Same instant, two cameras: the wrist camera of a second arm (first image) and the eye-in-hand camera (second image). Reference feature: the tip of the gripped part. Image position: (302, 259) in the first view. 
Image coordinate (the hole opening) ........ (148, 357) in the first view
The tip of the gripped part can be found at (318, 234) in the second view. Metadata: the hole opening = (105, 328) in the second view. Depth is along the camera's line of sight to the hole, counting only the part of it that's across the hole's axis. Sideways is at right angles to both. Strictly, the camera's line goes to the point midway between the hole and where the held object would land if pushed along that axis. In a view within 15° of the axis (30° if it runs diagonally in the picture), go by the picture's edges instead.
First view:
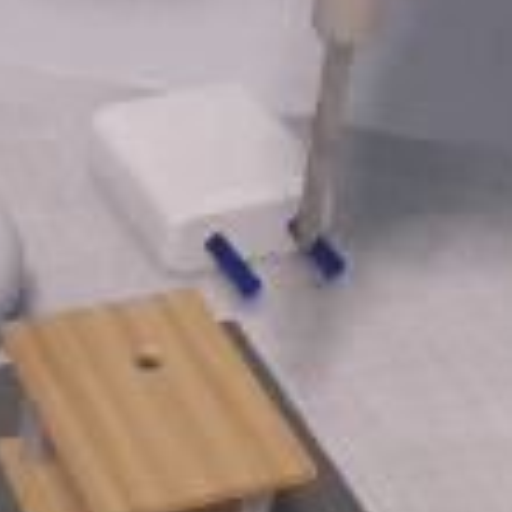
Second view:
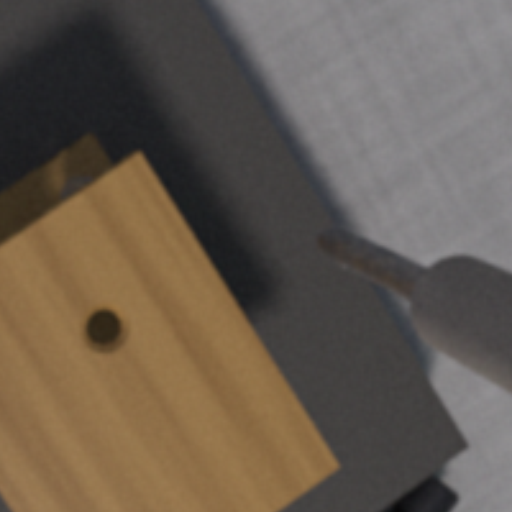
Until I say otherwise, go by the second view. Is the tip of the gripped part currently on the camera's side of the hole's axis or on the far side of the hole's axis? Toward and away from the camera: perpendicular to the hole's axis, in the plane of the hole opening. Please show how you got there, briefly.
The second view: tip at (318, 234), hole at (105, 328)
The first view: tip at (302, 259), hole at (148, 357)
Let g be the gap along the axis, d the offset away from the second view's camera, and s the offset downward in the second view
s ≈ -20.4 mm
In the second view it looks 10.5 mm out along the axis: 0.28 g + 0.94 d + 0.18 s = 10.5
In the first view it looks 17.0 mm out along the axis: 0.77 g - 0.39 d - 0.51 s = 17.0
Solving: g = 14.1 mm, d = 10.9 mm
Answer: far side

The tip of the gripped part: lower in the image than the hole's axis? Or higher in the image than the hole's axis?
higher

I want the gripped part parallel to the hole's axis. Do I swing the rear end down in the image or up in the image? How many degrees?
2° up
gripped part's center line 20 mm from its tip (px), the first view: (322, 144)
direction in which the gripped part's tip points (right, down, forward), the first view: [0.00, 0.68, 0.73]
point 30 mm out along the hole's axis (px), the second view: (172, 386)
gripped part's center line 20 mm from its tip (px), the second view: (384, 267)
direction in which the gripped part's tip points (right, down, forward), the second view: [-0.19, -0.14, 0.97]
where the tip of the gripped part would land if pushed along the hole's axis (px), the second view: (277, 217)
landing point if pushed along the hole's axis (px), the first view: (287, 333)

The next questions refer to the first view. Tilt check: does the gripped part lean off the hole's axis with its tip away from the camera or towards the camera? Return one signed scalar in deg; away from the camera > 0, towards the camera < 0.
1

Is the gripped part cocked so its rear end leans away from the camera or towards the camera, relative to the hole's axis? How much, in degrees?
1° towards

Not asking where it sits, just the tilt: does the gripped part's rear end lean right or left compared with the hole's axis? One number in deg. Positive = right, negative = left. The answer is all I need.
-1
